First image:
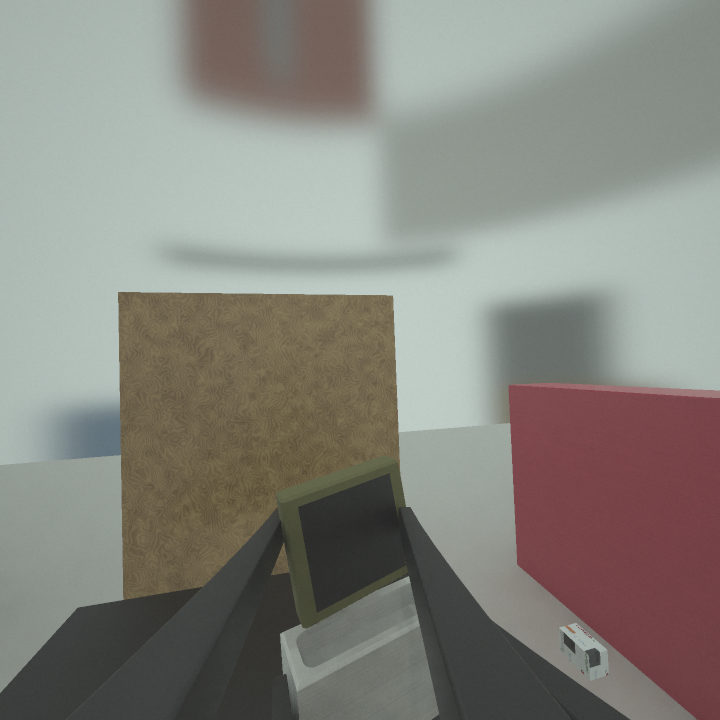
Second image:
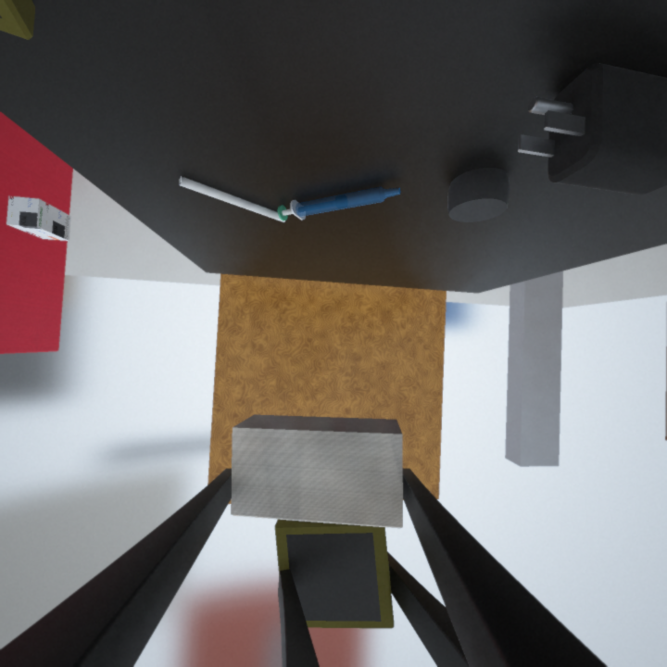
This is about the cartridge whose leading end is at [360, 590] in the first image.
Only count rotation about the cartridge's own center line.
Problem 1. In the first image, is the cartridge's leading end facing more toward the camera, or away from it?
Away
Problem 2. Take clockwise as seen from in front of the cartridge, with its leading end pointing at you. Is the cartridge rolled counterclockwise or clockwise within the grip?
Clockwise
